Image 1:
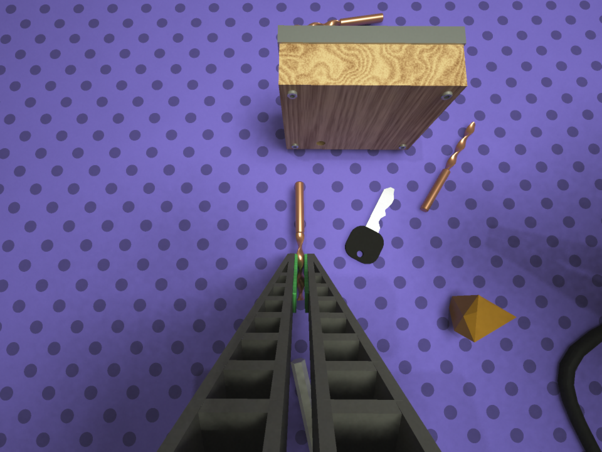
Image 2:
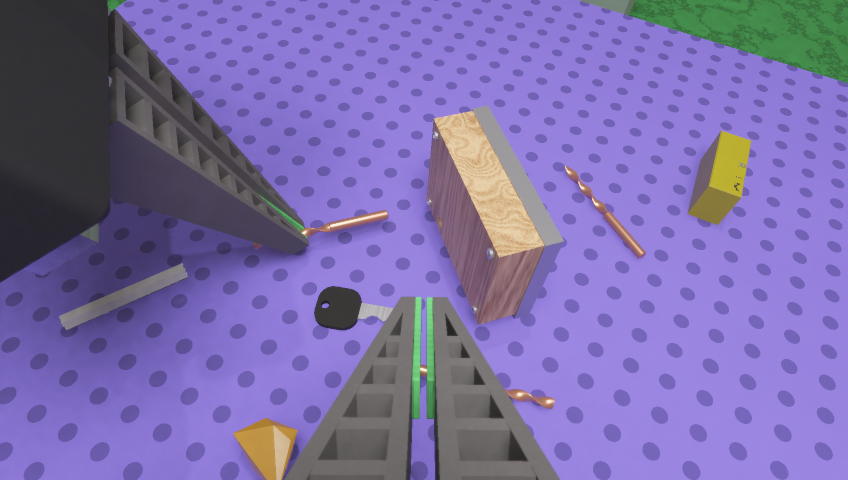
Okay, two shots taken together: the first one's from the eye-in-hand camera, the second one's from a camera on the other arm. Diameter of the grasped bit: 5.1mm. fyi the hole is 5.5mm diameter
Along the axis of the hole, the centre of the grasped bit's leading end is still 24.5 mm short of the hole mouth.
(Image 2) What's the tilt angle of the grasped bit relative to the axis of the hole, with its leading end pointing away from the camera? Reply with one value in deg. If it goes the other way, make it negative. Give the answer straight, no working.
2

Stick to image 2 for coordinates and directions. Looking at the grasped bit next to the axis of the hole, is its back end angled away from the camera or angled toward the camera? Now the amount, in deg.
toward, 2°

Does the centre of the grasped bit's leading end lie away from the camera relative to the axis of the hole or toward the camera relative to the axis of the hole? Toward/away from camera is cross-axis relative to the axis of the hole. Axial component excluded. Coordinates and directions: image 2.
away

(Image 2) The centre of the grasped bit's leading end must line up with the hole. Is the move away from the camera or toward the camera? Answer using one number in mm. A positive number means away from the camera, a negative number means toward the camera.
-8

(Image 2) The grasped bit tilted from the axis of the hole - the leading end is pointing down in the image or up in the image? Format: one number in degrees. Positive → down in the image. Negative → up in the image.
0

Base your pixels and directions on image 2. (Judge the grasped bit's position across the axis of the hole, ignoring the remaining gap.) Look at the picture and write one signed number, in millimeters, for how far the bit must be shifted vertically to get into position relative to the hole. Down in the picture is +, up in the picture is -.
+10 mm

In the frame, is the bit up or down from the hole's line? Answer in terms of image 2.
It's up from the line in the frame.
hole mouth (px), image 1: (320, 143)
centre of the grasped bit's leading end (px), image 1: (299, 182)
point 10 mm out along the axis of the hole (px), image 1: (320, 159)
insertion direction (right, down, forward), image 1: [0.01, -0.99, 0.15]
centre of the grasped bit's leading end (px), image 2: (387, 214)
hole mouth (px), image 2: (440, 222)
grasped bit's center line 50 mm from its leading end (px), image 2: (290, 236)
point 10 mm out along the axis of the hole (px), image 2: (421, 226)
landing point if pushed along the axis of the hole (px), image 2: (432, 203)
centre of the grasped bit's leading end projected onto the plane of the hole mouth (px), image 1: (299, 143)
